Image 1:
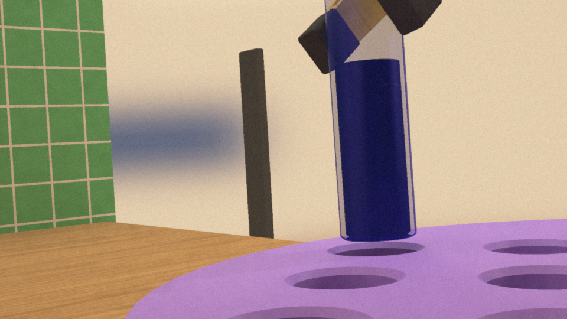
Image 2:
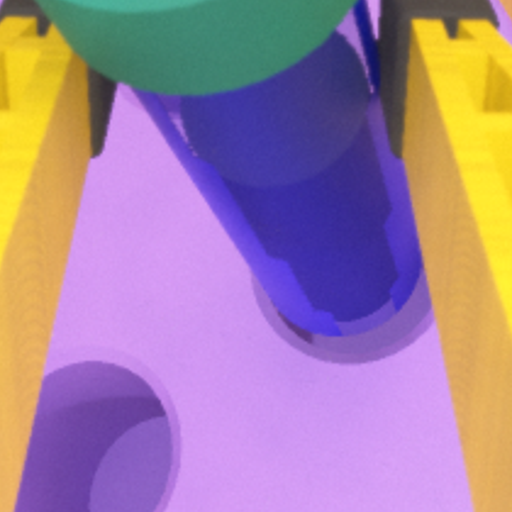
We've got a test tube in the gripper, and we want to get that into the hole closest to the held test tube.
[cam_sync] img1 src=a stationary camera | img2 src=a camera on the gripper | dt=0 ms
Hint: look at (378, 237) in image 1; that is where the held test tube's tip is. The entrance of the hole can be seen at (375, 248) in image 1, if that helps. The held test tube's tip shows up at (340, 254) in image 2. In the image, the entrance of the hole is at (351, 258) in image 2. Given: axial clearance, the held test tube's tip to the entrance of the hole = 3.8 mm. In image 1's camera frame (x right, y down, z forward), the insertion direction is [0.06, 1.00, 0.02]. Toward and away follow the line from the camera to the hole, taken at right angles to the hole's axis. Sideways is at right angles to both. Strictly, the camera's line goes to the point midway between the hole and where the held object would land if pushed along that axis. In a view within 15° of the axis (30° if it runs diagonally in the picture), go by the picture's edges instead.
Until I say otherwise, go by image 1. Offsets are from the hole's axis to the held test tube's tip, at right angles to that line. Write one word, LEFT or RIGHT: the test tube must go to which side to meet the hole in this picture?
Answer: LEFT
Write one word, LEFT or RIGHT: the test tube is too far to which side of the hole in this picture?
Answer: RIGHT
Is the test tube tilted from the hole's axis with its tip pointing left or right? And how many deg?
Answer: 1° right
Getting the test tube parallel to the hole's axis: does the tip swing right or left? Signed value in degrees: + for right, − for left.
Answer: -1
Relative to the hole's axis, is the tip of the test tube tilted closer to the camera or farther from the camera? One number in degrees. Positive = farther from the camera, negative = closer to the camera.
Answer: -1
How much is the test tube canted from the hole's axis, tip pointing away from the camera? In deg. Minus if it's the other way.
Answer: -1
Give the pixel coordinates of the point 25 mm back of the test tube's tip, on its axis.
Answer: (373, 164)
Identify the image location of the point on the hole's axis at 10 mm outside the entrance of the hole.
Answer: (373, 219)
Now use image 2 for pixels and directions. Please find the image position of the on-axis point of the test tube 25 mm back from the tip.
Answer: (317, 199)
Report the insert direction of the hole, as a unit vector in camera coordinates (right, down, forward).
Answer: [0.19, 0.51, 0.84]
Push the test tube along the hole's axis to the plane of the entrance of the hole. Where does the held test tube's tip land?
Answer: (344, 262)
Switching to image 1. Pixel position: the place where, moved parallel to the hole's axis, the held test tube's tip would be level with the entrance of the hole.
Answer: (379, 248)
